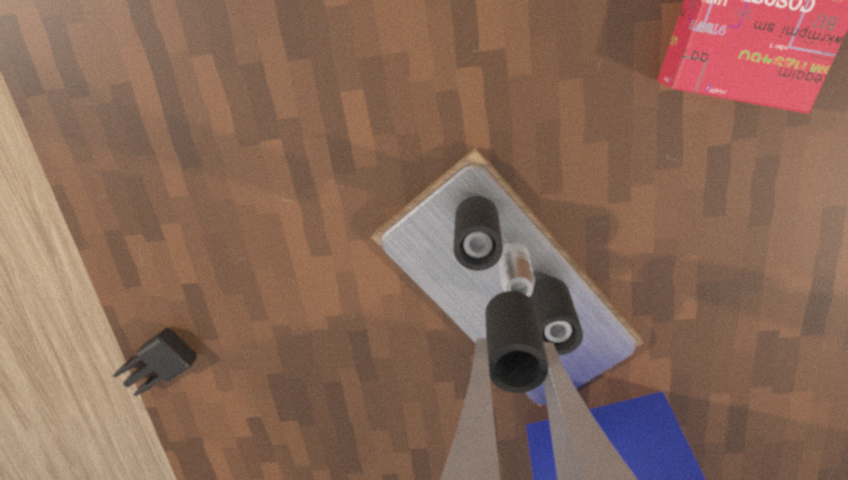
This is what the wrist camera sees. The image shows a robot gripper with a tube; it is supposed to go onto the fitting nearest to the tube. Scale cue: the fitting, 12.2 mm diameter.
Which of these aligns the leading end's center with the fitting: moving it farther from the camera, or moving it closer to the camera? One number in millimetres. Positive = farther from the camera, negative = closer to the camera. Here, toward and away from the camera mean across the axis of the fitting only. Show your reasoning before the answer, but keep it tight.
Leading end at x=510, y=312, fitting at x=519, y=289
Gap along the axis ≈ 16.6 mm
Pushed straight on, it lands at x=507, y=287
Its miss has a component of 3.1 px closer to the camera
Scale that way ≈ 2.48 px/mm
Offset = 3.1 / 2.48 = 1.2 mm
So: 1.2

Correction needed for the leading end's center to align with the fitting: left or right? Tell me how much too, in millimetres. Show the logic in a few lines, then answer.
Leading end at x=510, y=312, fitting at x=519, y=289
Gap along the axis ≈ 16.6 mm
Pushed straight on, it lands at x=507, y=287
Its miss has a component of 11.3 px left
Scale that way ≈ 2.87 px/mm
Offset = 11.3 / 2.87 = 3.9 mm
So: right, 3.9 mm

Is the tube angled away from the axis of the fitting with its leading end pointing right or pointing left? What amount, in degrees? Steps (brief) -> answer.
Leading end at x=510, y=312
20 mm back along its center line: x=515, y=349
If it were straight, that would be at x=515, y=349
The difference has a component of 0.4 px left
At about 3.45 px/mm, that's 0.4 / 3.45 = 0.1 mm
Its tail end leans asin(0.1 / 20) = 0° that way
So: 0°
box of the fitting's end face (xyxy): [505, 277, 532, 300]
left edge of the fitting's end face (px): x=505, y=291
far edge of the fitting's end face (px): x=520, y=300
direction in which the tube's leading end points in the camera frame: [0.08, -0.41, 0.91]
